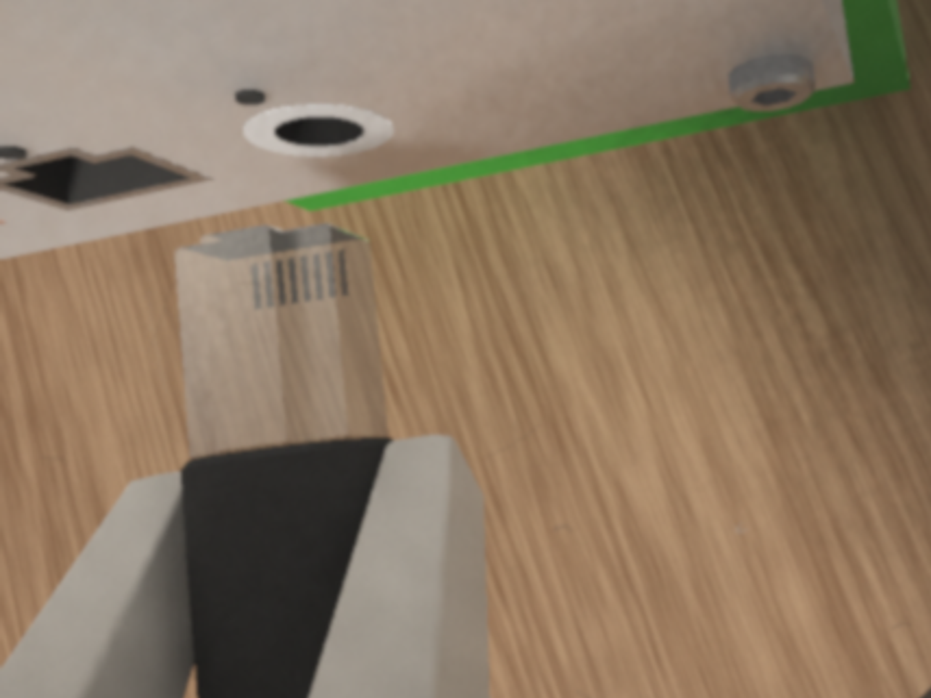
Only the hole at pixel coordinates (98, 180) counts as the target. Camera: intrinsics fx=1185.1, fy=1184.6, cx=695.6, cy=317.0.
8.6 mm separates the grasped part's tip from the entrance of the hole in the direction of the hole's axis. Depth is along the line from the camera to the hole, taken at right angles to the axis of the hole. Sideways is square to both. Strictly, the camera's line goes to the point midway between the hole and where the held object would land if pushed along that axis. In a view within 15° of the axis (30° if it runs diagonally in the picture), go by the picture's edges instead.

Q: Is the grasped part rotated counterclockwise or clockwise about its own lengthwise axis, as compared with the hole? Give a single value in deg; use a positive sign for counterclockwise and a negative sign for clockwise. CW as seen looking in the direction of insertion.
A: -6
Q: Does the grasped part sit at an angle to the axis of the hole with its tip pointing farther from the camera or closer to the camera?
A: closer
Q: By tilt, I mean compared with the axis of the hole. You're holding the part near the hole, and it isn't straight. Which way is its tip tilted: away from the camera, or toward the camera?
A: toward
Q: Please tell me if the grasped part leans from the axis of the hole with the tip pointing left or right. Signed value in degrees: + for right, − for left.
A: -2
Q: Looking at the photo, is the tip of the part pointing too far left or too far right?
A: It's pointing too far left.
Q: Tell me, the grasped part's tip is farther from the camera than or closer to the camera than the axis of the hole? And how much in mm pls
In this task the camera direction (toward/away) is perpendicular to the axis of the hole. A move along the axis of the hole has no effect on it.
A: 12.0 mm closer
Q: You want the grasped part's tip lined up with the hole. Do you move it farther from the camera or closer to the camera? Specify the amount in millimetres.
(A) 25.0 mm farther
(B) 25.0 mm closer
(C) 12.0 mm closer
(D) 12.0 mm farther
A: D
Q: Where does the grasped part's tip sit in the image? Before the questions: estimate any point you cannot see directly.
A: (274, 242)
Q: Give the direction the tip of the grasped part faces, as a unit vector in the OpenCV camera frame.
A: [-0.13, -0.98, 0.13]
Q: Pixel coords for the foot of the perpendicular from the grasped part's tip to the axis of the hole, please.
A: (101, 286)
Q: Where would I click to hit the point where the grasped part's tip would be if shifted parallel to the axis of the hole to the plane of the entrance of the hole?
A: (268, 130)
